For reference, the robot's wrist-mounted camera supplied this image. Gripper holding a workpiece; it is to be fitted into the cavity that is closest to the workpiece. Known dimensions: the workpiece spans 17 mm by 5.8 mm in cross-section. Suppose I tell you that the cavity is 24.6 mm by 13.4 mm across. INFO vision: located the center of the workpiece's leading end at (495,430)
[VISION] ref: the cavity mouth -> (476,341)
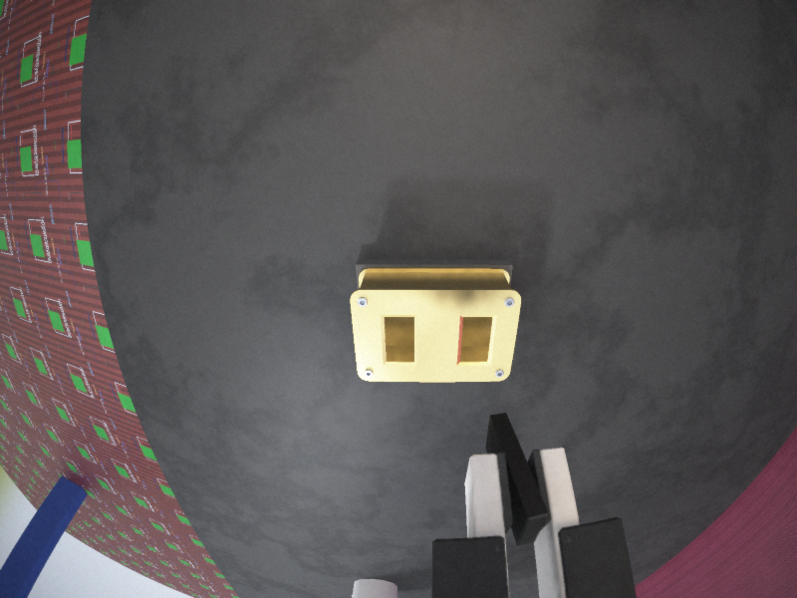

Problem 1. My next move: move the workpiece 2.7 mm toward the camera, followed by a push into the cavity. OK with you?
No. Tilt the workpiece's tail end 7 deg left, pivoting on its tip. Turn it 2 deg clockwise, as seen from its tail end. Then make that move, and push it straight in.
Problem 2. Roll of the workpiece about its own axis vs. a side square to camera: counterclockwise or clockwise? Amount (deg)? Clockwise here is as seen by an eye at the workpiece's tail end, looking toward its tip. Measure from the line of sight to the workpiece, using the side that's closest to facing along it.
Clockwise, 19 deg
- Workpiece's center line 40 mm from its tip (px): (530,528)
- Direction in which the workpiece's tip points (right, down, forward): [-0.07, -0.44, 0.90]
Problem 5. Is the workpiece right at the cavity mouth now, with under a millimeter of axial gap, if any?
No
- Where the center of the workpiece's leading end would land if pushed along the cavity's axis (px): (477,346)
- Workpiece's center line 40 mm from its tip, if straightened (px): (512,531)
